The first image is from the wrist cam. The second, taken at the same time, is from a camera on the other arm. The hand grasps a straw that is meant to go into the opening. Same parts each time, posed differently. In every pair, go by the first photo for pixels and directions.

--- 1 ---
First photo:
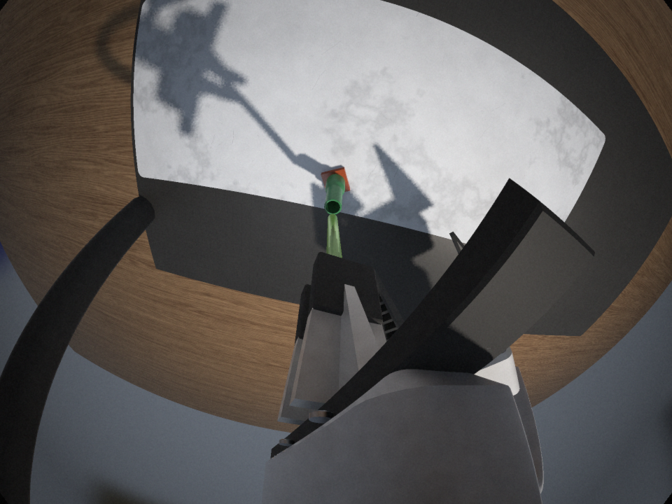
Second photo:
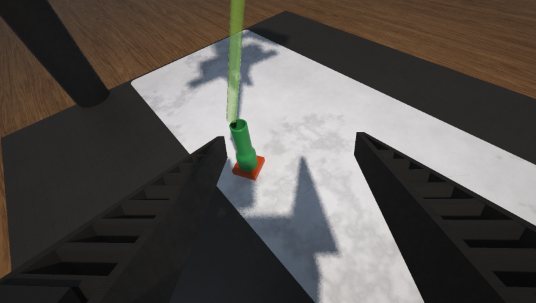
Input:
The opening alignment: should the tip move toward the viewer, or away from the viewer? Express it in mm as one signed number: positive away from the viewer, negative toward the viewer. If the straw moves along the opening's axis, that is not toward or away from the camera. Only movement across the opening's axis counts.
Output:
-5.5
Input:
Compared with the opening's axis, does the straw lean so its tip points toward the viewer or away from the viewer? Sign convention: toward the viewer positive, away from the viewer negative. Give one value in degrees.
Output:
-18
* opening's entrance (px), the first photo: (332, 207)
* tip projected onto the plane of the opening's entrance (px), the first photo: (333, 212)

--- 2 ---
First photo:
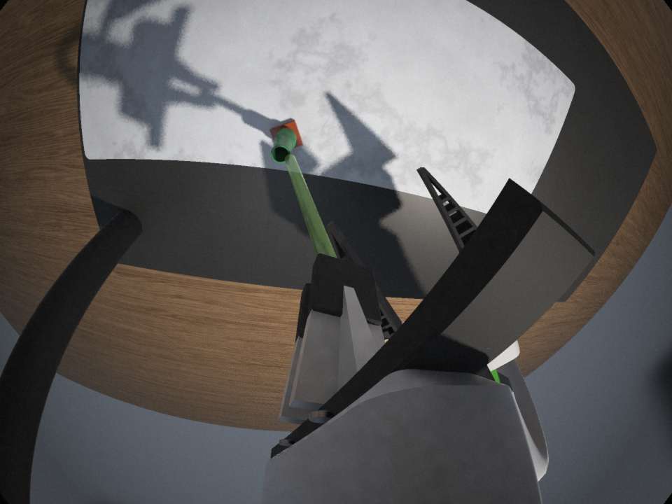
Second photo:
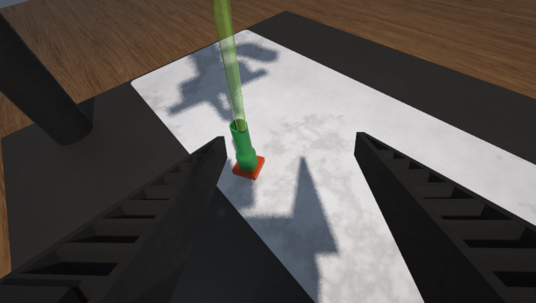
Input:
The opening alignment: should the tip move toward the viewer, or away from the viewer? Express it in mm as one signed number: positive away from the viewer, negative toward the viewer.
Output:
-0.6
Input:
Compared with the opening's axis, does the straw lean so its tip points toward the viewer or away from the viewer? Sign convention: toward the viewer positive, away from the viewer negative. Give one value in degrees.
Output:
3
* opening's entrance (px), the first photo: (280, 154)
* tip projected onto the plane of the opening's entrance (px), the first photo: (290, 157)

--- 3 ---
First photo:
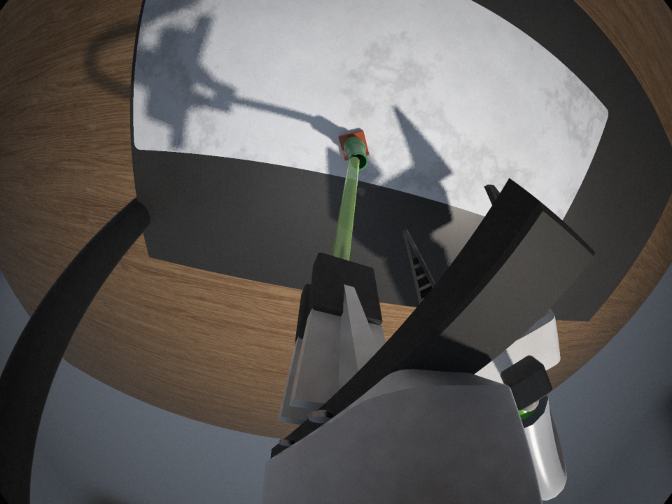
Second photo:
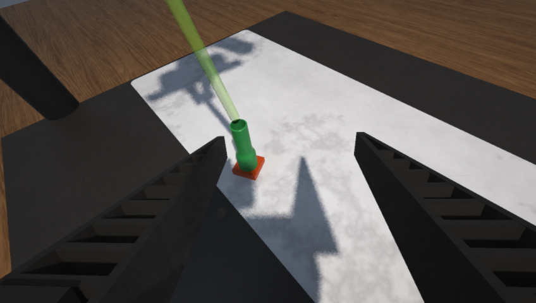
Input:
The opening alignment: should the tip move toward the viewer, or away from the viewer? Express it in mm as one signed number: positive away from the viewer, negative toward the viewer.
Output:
2.5
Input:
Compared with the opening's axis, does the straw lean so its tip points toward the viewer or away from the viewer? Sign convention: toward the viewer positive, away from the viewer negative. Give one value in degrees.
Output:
5
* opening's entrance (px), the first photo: (358, 161)
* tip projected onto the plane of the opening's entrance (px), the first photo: (353, 159)
